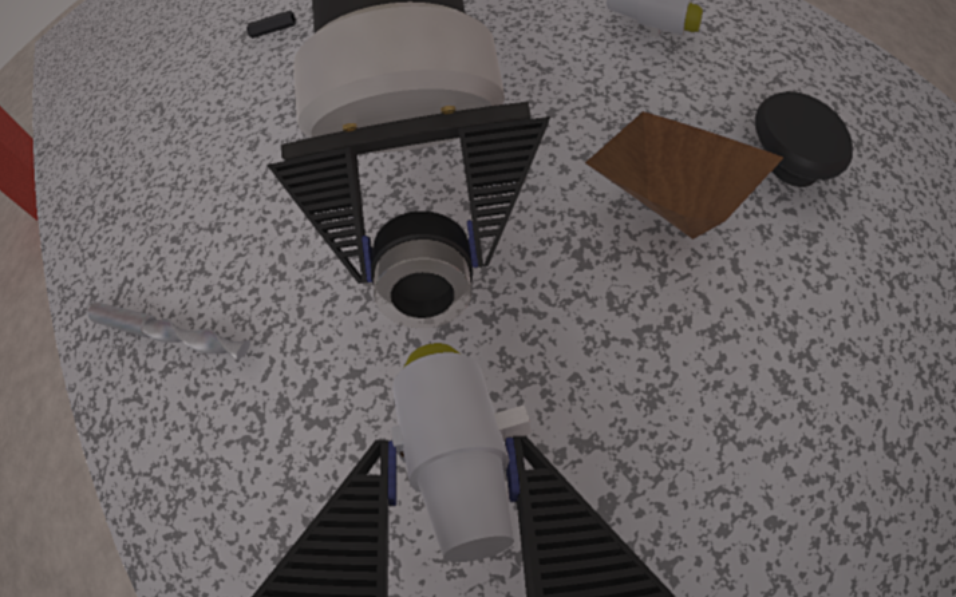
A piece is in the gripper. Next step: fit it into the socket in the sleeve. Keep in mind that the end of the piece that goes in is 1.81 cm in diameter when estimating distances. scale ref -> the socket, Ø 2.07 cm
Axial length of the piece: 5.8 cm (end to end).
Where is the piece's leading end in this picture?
(432, 360)
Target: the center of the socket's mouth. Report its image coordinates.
(422, 296)
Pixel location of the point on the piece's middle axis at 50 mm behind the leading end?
(471, 520)
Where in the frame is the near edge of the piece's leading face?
(431, 343)
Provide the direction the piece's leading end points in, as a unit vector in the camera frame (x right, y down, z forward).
[-0.17, -0.67, 0.73]
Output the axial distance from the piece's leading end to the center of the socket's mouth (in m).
0.025 m
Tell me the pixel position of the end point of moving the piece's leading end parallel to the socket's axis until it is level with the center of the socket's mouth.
(429, 298)
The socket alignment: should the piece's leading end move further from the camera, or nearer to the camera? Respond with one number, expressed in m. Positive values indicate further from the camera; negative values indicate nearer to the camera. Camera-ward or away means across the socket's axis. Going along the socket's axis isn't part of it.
-0.001
